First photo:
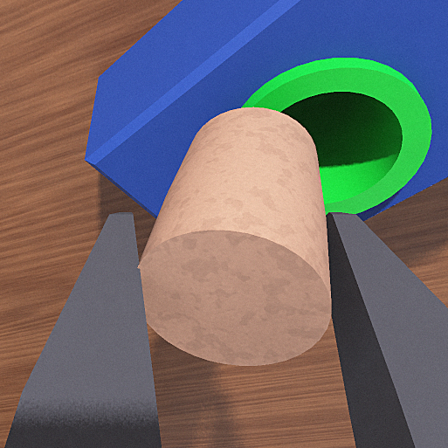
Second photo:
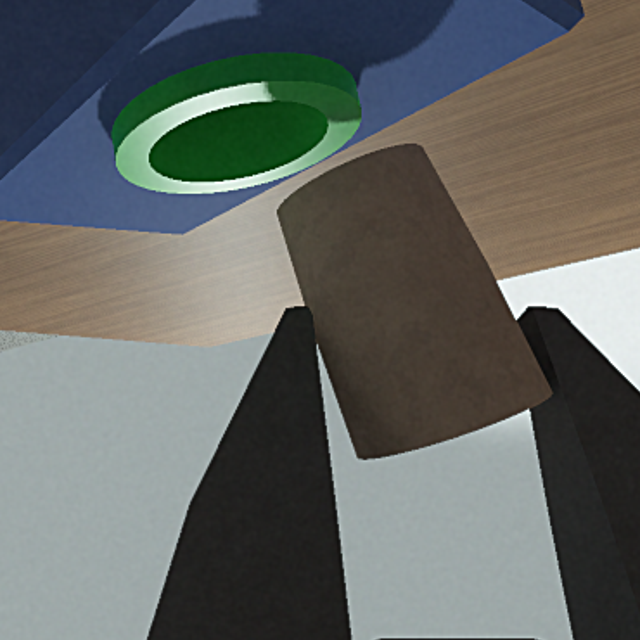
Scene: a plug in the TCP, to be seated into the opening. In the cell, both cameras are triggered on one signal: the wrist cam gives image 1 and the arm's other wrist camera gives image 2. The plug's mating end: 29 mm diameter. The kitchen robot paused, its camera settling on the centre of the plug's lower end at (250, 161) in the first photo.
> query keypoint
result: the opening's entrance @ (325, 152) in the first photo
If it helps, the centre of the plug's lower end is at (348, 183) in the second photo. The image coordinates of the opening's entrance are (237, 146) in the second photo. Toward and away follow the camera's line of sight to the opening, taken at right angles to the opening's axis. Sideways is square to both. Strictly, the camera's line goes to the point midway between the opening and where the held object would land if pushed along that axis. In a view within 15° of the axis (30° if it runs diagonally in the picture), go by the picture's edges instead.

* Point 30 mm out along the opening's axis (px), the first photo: (356, 245)
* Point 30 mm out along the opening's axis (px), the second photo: (271, 324)
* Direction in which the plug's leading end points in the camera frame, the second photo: [-0.35, -0.93, 0.14]
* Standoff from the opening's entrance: 8.7 mm
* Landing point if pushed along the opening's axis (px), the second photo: (338, 134)
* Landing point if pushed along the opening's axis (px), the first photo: (246, 138)

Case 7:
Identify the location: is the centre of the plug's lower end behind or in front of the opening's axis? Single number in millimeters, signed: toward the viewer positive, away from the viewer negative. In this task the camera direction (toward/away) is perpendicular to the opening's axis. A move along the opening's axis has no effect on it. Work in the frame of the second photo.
-5.3

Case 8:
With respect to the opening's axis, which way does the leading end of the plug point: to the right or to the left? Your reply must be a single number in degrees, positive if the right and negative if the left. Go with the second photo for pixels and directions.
-10

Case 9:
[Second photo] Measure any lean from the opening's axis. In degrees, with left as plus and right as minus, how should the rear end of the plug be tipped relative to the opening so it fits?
+10°

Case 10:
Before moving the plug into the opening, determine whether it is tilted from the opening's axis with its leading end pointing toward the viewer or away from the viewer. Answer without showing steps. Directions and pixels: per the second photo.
Toward

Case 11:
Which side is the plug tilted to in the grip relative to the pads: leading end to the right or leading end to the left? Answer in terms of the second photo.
Left

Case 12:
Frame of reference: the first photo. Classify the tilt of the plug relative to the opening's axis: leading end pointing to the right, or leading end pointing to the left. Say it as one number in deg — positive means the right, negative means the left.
9

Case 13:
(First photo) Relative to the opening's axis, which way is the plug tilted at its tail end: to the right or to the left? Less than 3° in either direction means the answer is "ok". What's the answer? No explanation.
Left
